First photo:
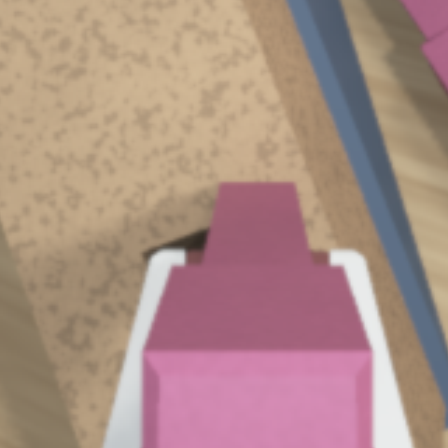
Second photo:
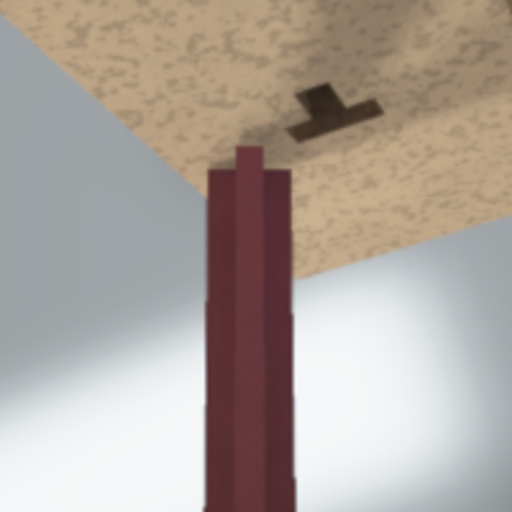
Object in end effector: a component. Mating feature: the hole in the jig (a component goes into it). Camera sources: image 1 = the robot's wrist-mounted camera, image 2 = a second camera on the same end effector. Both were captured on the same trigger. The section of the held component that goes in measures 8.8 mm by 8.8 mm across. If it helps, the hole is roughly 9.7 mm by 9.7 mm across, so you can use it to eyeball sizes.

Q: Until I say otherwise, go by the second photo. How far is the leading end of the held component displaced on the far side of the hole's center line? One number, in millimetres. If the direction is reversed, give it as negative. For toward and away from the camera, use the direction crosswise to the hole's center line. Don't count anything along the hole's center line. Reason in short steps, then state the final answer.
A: The second photo: leading end at (249, 163), hole at (326, 109)
The first photo: leading end at (257, 221), hole at (192, 278)
Let g be the gap along the axis, d the offset away from the second photo's camera, and s the offset to the right in the second photo
s ≈ -8.7 mm
In the second photo it looks 3.7 mm out along the axis: 0.87 g + 0.49 d + 0.02 s = 3.7
In the first photo it looks -9.6 mm out along the axis: 0.31 g - 0.65 d + 0.69 s = -9.6
Solving: g = 1.1 mm, d = 6.0 mm
So: +6.0

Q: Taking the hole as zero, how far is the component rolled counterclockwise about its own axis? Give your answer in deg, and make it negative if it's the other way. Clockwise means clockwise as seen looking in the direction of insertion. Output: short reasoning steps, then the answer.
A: Across its leading end, its midline runs from (206, 163) to (291, 163)
Matched to the hole, that would run from (210, 170) to (289, 157)
So it's rolled about 21° clockwise
So: -21

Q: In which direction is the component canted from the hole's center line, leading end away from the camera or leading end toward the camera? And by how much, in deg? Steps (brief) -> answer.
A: If it were straight, the component would be seen about 63° from end-on
It's seen about 66° from end-on
Its rear end leans 66 - 63 = 3° away from the camera, so its leading end points toward the camera
So: 3 degrees toward

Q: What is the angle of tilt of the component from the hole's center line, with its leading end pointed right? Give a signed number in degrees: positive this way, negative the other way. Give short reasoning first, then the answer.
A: Leading end at (249, 163)
30 mm back along its center line: (249, 455)
If it were straight, that would be at (301, 446)
The difference has a component of 53.6 px left
At about 10.73 px/mm, that's 53.6 / 10.73 = 5.0 mm
Its rear end leans asin(5.0 / 30) = 10° that way, so its leading end points right
So: +10
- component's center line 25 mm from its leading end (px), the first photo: (257, 259)
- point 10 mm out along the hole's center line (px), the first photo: (174, 300)
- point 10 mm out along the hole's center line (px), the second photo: (346, 199)
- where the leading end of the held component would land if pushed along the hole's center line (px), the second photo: (247, 154)
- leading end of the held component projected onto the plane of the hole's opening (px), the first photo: (259, 219)
